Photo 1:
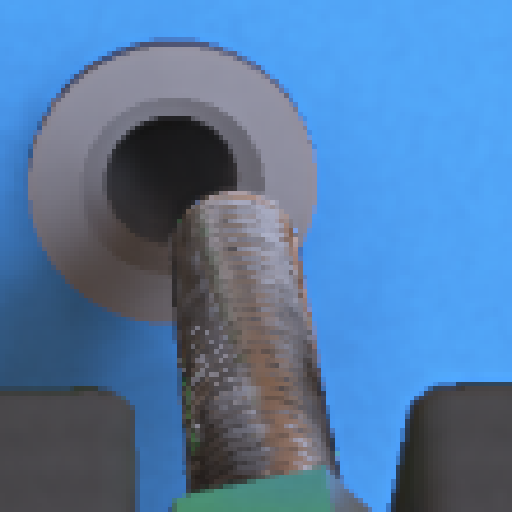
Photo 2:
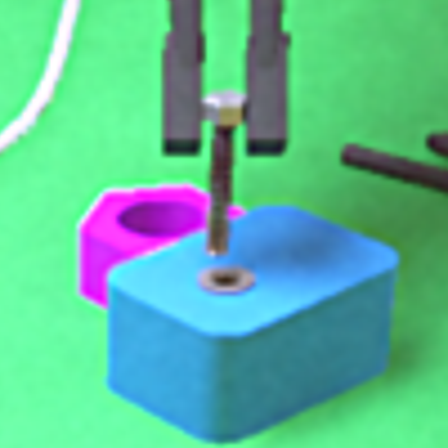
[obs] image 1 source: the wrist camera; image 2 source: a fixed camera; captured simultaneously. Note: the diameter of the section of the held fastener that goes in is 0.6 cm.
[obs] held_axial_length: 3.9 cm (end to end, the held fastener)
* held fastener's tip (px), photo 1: (233, 249)
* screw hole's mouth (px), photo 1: (172, 186)
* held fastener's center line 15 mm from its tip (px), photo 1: (250, 385)
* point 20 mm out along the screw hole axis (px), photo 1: (194, 318)
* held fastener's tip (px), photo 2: (216, 252)
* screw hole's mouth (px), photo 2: (226, 278)
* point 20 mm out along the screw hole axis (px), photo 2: (230, 202)
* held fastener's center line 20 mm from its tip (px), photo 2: (221, 172)
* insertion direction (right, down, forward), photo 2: [0.04, 0.84, 0.54]
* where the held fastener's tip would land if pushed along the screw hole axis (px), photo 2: (215, 275)
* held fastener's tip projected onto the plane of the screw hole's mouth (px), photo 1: (225, 211)
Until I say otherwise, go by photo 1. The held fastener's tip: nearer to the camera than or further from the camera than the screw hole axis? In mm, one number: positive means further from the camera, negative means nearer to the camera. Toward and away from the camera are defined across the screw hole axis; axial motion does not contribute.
+1.6
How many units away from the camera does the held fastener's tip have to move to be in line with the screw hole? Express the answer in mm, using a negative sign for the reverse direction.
-1.6
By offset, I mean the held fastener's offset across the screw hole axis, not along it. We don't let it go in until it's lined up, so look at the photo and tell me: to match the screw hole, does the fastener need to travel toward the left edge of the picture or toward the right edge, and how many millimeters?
Toward the left edge, 2.2 mm
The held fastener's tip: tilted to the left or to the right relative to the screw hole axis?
right
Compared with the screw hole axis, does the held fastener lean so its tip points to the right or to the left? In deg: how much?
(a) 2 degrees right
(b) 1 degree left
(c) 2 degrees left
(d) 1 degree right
a
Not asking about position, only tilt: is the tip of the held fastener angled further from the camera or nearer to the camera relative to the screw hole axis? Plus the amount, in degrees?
nearer, 5 degrees
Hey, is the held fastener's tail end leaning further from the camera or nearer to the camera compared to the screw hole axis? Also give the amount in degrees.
further, 5 degrees
